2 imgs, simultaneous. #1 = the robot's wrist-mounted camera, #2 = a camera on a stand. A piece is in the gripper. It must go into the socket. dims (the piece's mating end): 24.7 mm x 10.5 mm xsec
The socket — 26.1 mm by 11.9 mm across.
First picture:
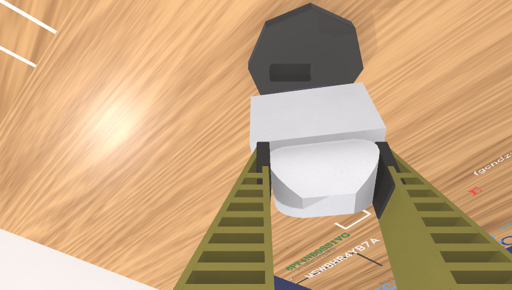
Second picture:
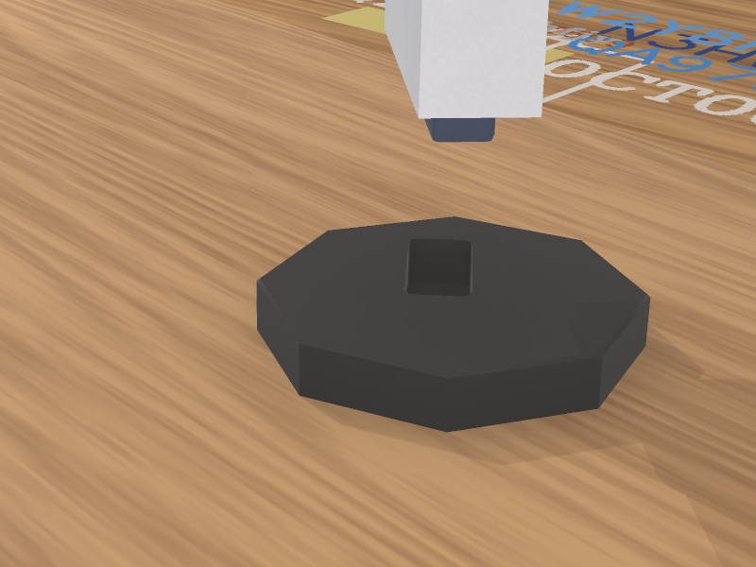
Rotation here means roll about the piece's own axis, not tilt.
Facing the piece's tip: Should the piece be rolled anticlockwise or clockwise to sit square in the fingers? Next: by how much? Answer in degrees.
9° anticlockwise
